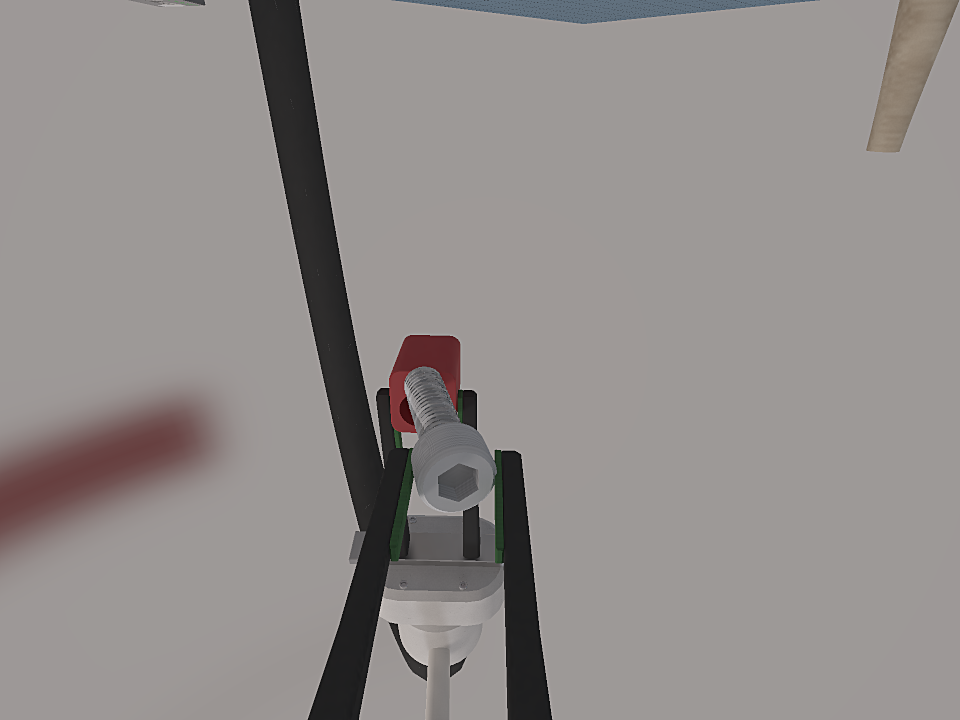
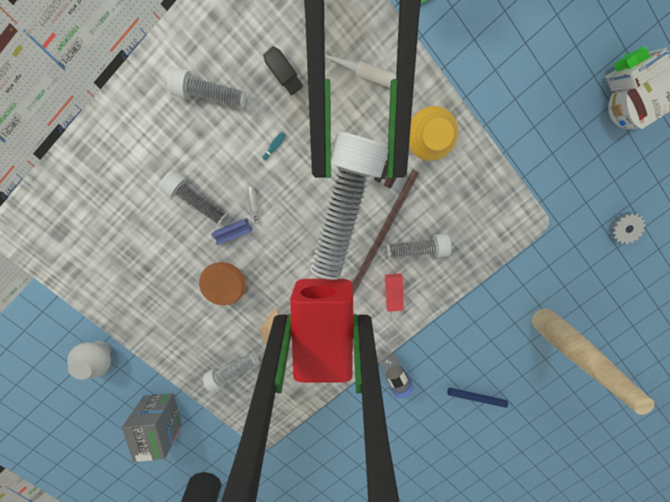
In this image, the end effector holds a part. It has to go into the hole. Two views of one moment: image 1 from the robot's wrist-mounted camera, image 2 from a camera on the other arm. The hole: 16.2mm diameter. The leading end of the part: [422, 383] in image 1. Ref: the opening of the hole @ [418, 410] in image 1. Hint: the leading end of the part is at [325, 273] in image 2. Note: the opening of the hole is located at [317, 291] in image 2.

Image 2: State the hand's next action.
Swing the part's rear end 16° left, pivoting on its leading end. Move the part 3.5 mm left and 14.9 mm towards the camera. Then slide it straight in.
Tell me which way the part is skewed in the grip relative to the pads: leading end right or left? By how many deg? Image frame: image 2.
left, 16°
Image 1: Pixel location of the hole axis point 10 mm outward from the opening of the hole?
[415, 422]
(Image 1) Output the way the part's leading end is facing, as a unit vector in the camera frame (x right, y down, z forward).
[-0.27, -0.41, 0.87]
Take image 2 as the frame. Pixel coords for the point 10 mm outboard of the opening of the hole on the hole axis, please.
[317, 271]
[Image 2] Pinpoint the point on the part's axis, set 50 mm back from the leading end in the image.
[353, 175]
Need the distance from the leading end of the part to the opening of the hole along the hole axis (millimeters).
3.7 mm
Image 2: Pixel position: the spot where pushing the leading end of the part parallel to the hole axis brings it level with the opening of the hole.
[325, 280]
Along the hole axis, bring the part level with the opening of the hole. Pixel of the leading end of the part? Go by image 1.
[423, 379]
